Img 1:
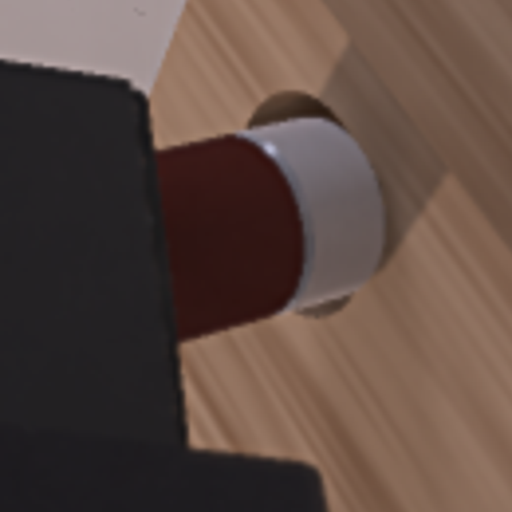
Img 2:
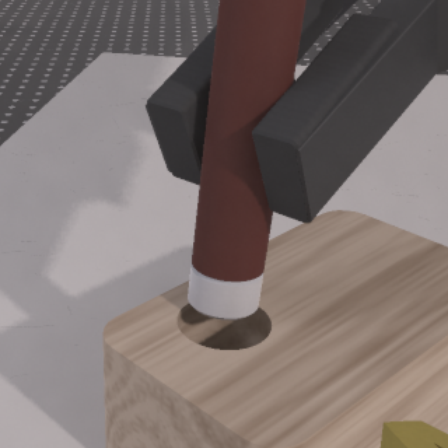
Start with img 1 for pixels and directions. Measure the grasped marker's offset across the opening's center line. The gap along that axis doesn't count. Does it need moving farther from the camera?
Yes.

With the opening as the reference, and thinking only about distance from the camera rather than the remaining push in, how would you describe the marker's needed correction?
Further from the camera

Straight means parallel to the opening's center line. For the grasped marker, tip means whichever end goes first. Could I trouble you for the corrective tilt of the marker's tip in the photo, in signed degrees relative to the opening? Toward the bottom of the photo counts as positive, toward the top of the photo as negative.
+4°

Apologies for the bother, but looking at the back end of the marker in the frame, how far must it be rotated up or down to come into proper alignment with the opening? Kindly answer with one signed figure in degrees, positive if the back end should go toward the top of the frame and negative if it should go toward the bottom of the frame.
+4°

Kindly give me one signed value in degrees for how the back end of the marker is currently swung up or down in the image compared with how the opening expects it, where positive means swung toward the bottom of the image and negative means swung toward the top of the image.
+4°

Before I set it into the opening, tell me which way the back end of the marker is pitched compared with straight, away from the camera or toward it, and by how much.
Toward the camera by 4°
